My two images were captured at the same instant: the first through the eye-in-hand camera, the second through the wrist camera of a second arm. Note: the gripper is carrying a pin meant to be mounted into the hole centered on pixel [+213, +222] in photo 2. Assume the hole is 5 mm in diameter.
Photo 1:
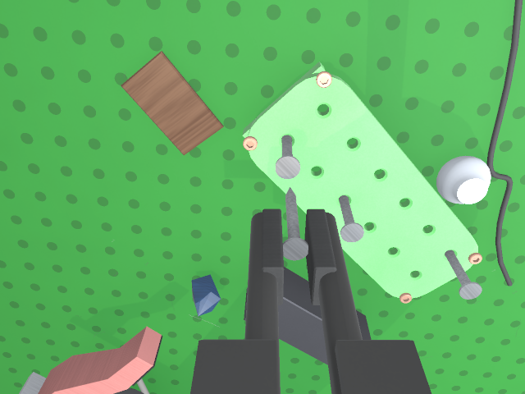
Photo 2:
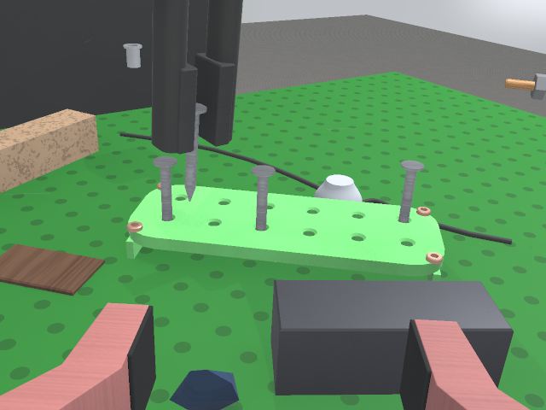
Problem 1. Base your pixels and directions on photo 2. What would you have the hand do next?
Tilt the pin's tail end 3.3° left and 2.4° to the far side, pivoting on its leading end. Move the pin 9.8 mm right and 7.3 mm to the far side. Then guide it straight in.
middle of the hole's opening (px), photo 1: x=316, y=172
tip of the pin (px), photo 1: x=289, y=187
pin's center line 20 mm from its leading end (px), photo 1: x=292, y=216
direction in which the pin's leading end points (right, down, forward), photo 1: [0.00, -0.57, 0.82]
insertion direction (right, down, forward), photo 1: [0.03, -0.51, 0.86]
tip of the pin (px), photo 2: x=189, y=201
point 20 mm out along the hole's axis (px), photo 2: x=213, y=179
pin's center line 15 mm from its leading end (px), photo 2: x=191, y=167
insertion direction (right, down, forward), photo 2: [-0.05, 0.89, 0.44]
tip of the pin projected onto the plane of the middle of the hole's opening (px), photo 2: x=190, y=230
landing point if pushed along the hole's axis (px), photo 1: x=289, y=173
